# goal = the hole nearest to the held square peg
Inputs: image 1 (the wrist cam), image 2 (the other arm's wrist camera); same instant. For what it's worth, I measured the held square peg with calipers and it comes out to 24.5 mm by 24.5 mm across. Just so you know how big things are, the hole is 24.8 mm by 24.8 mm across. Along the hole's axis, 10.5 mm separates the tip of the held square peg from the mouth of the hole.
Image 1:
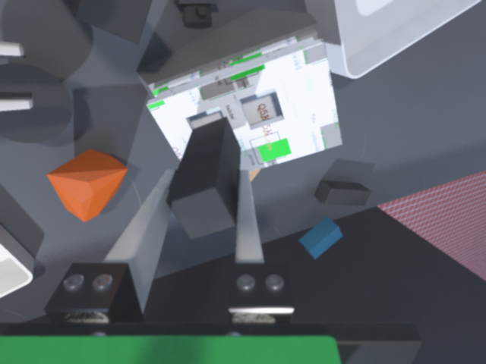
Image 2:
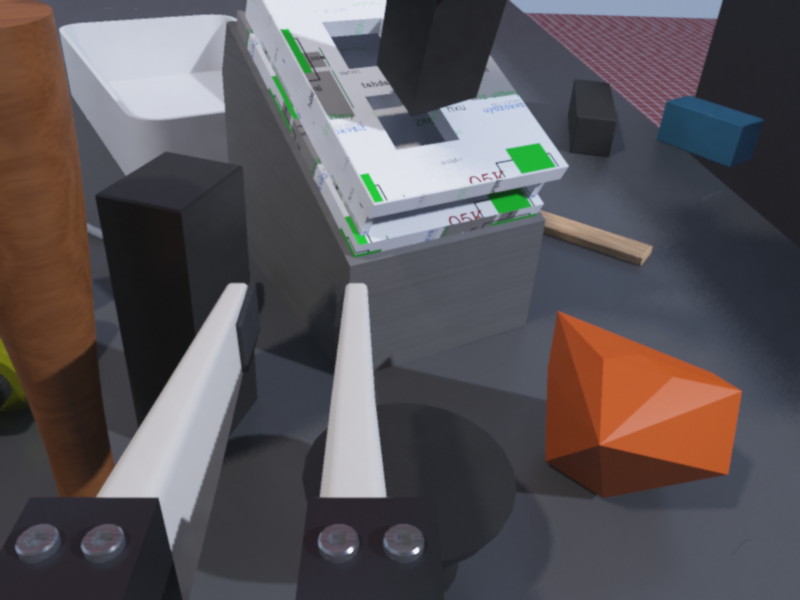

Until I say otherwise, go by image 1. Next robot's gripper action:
Swing the held square peg's back end 4° to the right and 8° away from the viewer, pivoting on its leading end. Roll it 3° clockwise, as seen from its back end. Move the held square peg 5.8 mm to the left and 1.6 mm toward the viewer. Then push it straight in.

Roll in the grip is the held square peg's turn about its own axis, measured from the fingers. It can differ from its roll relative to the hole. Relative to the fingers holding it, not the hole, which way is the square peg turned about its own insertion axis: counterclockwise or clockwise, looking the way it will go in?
Counterclockwise

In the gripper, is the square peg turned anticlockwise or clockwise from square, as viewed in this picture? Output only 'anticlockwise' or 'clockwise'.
anticlockwise
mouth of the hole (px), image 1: x=209, y=127
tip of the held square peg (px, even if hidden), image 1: x=217, y=138
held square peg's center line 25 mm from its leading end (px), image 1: x=213, y=155
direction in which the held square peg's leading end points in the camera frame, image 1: [0.00, -0.53, 0.85]
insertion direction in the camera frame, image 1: [-0.05, -0.64, 0.77]
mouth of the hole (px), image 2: x=412, y=118
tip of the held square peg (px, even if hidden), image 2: x=425, y=83
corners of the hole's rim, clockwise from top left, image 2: x=365, y=96, x=427, y=88, x=460, y=139, x=396, y=150
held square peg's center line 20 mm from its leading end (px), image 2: x=437, y=34
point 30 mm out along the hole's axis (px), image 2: x=440, y=45
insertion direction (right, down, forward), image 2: [-0.26, 0.54, 0.80]
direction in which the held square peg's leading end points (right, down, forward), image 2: [-0.13, 0.49, 0.86]
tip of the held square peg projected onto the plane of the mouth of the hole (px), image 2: x=416, y=107
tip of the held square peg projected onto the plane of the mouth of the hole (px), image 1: x=217, y=130

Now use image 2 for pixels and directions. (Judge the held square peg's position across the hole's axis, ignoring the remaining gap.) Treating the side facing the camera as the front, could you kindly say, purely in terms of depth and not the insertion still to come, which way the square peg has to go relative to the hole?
Toward the front
